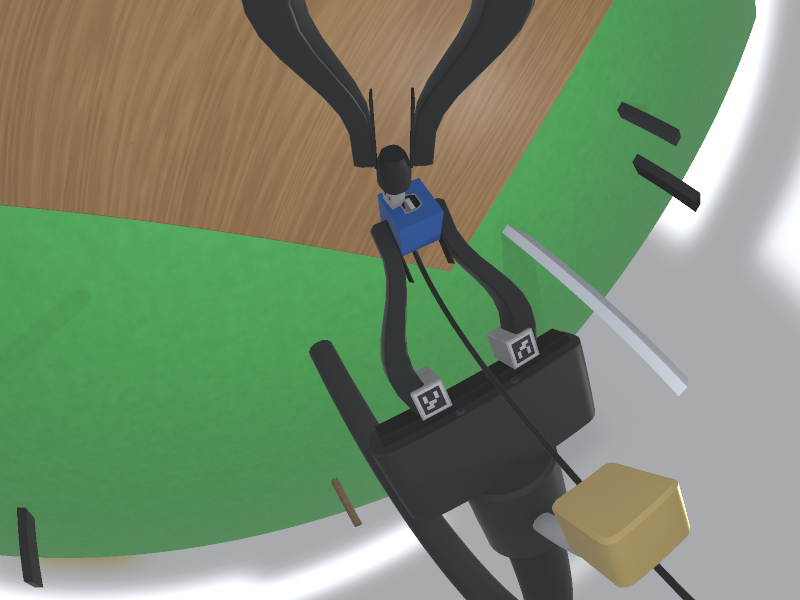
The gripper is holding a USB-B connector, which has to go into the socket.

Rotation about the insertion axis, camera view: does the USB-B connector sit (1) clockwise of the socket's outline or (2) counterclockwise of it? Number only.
2
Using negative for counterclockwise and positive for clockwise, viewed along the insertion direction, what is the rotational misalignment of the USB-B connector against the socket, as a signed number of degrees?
-6°
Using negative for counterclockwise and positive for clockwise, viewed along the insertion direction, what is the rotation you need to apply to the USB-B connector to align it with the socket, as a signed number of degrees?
+6°
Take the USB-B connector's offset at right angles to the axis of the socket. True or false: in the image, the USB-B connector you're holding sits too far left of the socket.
True
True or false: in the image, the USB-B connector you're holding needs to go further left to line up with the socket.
False
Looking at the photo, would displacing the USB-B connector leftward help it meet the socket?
No
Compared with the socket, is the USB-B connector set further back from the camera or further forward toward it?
Further back
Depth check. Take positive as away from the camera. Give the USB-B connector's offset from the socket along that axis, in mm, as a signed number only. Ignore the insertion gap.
+1.1
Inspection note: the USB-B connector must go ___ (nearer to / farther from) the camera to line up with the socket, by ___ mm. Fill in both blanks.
Nearer to, 1.1 mm
